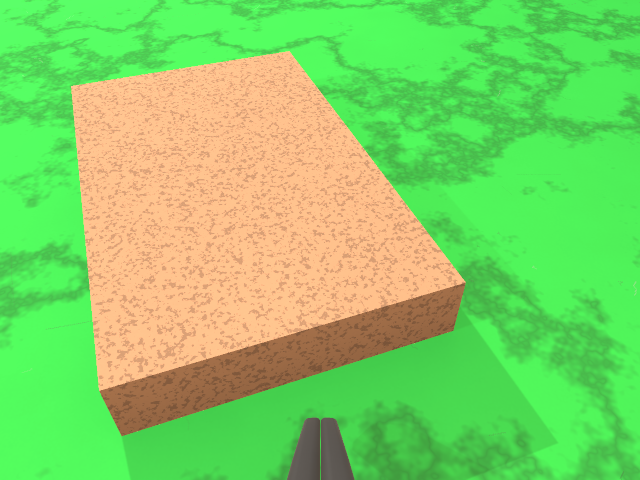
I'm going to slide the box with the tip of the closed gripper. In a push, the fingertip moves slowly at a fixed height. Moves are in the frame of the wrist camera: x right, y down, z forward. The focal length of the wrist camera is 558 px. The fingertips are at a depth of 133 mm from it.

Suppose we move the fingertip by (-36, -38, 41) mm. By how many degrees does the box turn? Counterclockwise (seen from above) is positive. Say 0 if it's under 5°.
-10
